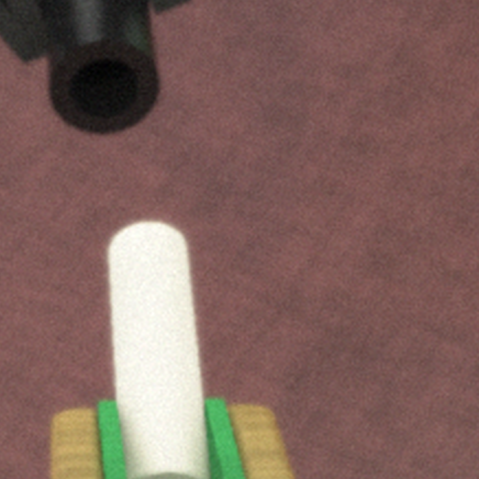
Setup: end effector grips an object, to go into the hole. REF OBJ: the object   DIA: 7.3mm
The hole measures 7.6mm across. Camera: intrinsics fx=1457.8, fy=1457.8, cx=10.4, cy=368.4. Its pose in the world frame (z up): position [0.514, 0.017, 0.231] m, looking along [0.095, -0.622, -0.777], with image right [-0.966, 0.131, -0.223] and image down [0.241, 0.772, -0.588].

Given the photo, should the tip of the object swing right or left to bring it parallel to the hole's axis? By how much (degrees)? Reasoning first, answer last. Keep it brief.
Tip at [147, 251]
20 mm back along its center line: [160, 413]
If it were straight, that would be at [164, 405]
The difference has a component of 4.8 px left
At about 11.95 px/mm, that's 4.8 / 11.95 = 0.4 mm
Its back end leans asin(0.4 / 20) = 1° that way, so its tip points right
=> 1 degree left

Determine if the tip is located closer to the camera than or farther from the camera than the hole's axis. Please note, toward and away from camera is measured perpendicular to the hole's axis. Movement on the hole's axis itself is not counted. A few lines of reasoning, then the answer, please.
Tip at [147, 251], hole at [104, 88]
Gap along the axis ≈ 29.2 mm
Pushed straight in, it lands at [128, 77]
Its miss has a component of 8.7 px closer to the camera
Scale that way ≈ 7.81 px/mm
Offset = 8.7 / 7.81 = 1.1 mm
=> closer

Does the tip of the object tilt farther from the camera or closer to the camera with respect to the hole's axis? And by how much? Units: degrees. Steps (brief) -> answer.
Tip at [147, 251]
20 mm back along its center line: [160, 413]
If it were straight, that would be at [164, 405]
The difference has a component of 8.0 px farther from the camera
At about 8.19 px/mm, that's 8.0 / 8.19 = 1.0 mm
Its back end leans asin(1.0 / 20) = 3° that way, so its tip points closer to the camera
=> 3 degrees closer

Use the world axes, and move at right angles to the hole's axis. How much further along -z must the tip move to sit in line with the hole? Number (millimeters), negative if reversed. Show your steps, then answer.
Move right ≈ -2.7 mm, along [-0.99, 0.11, -0.09]
Move farther from the camera ≈ 1.1 mm, along [0.11, 0.13, -0.99]
z: -2.7 × -0.09 + 1.1 × -0.99 = -0.8 mm
=> 0.8

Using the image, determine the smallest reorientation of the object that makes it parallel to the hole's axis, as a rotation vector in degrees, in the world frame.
[3, 0, 1]

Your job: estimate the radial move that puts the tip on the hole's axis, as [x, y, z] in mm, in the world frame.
[2.8, -0.2, -0.8]

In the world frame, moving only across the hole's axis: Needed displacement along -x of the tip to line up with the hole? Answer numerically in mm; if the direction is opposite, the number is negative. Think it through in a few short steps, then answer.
Move right ≈ -2.7 mm, along [-0.99, 0.11, -0.09]
Move farther from the camera ≈ 1.1 mm, along [0.11, 0.13, -0.99]
x: -2.7 × -0.99 + 1.1 × 0.11 = 2.8 mm
=> -2.8

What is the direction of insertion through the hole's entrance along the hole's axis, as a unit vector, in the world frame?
[-0.10, -0.99, -0.14]

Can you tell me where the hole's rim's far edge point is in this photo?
[107, 117]

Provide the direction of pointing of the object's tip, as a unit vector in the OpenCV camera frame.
[0.01, -0.74, 0.68]

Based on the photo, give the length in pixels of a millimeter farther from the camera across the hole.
7.8

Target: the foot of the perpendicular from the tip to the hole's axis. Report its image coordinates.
[119, 263]
